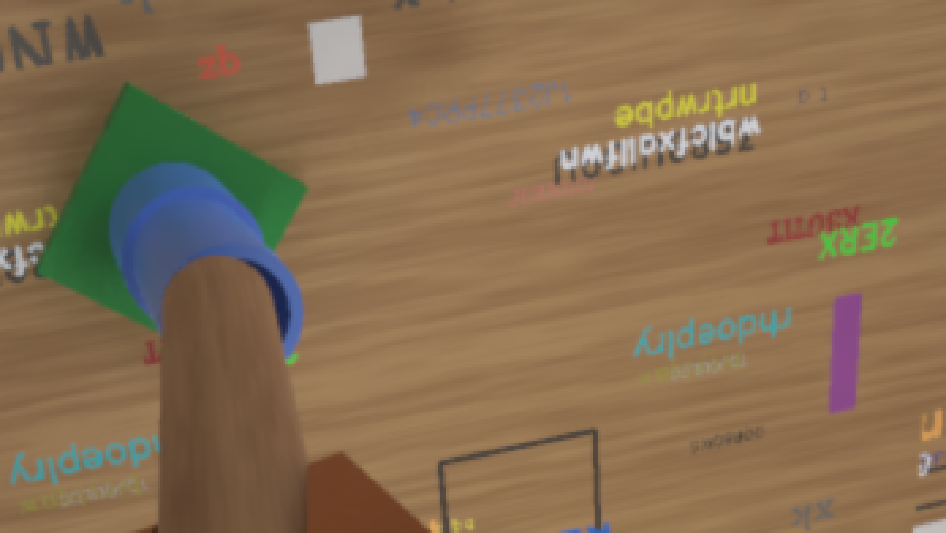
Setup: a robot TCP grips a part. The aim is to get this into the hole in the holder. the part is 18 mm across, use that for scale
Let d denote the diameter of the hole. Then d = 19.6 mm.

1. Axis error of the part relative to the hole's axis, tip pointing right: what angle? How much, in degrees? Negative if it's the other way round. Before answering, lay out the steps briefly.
Tip at (217, 310)
50 mm back along its center line: (230, 430)
If it were straight, that would be at (279, 407)
The difference has a component of 49.0 px left
At about 7.69 px/mm, that's 49.0 / 7.69 = 6.4 mm
Its back end leans asin(6.4 / 50) = 7° that way, so its tip points right
Answer: 7

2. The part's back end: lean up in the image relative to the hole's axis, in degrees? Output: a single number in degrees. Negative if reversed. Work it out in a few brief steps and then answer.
Tip at (217, 310)
50 mm back along its center line: (230, 430)
If it were straight, that would be at (279, 407)
The difference has a component of 20.3 px down in the image
At about 7.4 px/mm, that's 20.3 / 7.4 = 2.7 mm
Its back end leans asin(2.7 / 50) = 3° that way, so its tip points up in the image
Answer: -3

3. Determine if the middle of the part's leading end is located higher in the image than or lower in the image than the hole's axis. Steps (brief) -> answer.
Tip at (217, 310), hole at (232, 317)
Gap along the axis ≈ 2.9 mm
Pushed straight in, it lands at (214, 306)
Its miss has a component of 12.2 px up in the image
Scale that way ≈ 5.97 px/mm
Offset = 12.2 / 5.97 = 2.0 mm
Answer: higher

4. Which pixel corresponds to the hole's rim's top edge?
(231, 258)

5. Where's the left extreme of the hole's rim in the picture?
(173, 320)

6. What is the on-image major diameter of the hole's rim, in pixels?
119 px

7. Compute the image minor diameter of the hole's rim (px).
114 px

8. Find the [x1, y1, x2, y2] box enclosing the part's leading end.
[162, 256, 272, 362]

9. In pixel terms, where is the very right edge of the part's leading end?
(272, 309)

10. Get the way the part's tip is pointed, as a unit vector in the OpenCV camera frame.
[-0.09, -0.46, 0.88]

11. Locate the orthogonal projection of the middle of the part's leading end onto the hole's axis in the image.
(235, 321)
